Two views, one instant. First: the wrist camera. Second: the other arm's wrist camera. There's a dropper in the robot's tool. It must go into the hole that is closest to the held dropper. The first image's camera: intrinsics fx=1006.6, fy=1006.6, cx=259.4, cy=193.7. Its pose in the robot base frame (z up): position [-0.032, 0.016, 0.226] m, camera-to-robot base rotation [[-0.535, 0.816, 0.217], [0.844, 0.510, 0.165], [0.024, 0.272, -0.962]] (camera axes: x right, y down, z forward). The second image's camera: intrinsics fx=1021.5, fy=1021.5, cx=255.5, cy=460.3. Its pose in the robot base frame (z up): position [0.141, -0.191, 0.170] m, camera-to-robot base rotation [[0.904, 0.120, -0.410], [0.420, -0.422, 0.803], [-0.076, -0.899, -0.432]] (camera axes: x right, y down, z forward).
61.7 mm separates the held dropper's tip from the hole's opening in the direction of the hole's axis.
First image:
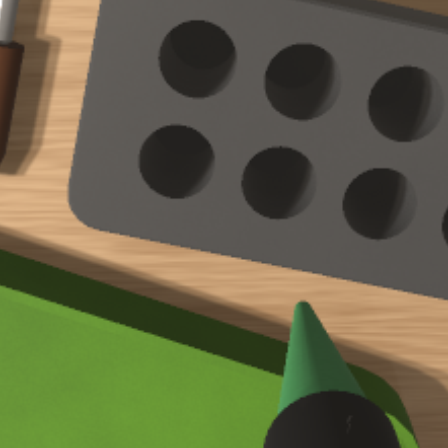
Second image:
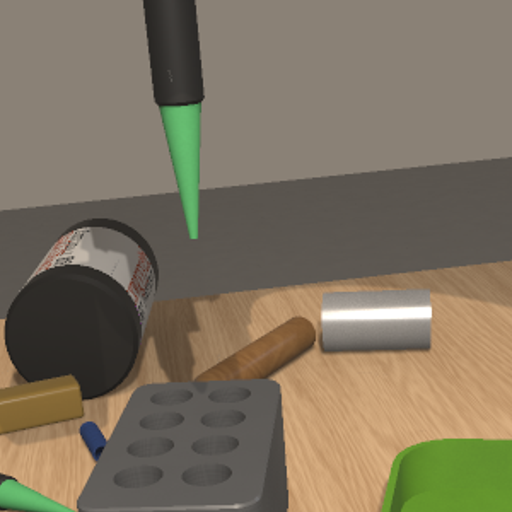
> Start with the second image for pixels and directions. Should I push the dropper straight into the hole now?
Yes. It's lined up and straight, so slide it straight in.
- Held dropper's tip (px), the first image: [302, 308]
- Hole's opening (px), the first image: [279, 183]
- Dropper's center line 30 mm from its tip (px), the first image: [325, 423]
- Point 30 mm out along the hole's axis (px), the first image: [287, 232]
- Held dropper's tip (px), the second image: [193, 238]
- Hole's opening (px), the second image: [215, 444]
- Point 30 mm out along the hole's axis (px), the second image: [205, 349]
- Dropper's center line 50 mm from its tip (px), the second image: [173, 39]
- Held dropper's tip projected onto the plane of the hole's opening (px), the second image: [215, 444]
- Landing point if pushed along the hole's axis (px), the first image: [281, 183]
